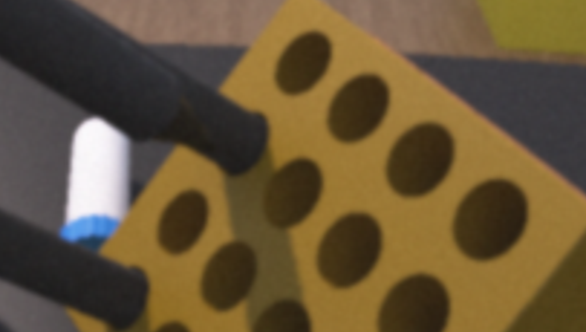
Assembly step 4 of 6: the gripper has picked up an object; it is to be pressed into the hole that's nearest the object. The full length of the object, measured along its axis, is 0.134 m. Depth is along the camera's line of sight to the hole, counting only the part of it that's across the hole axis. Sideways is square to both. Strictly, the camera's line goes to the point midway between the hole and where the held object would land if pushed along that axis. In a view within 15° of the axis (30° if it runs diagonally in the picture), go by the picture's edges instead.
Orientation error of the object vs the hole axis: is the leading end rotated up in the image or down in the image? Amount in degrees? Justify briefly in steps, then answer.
Leading end at (213, 148)
50 mm back along its center line: (9, 14)
If it were straight, that would be at (1, 26)
The difference has a component of 13.9 px up in the image
At about 6.33 px/mm, that's 13.9 / 6.33 = 2.2 mm
Its rear end leans asin(2.2 / 50) = 3° that way, so its leading end points down in the image
Final answer: down, 3 deg
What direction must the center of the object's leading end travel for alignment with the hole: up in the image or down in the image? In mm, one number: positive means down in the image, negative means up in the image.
-0.5
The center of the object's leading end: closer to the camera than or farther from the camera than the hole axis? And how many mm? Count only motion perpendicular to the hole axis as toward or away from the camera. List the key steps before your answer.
Leading end at (213, 148), hole at (292, 193)
Gap along the axis ≈ 26.6 mm
Pushed straight in, it lands at (303, 202)
Its miss has a component of 14.2 px closer to the camera
Scale that way ≈ 3.5 px/mm
Offset = 14.2 / 3.5 = 4.1 mm
Final answer: closer, 4.1 mm
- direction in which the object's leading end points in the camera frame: [0.66, 0.35, 0.67]
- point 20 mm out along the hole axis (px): (226, 153)
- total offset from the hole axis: 4.1 mm
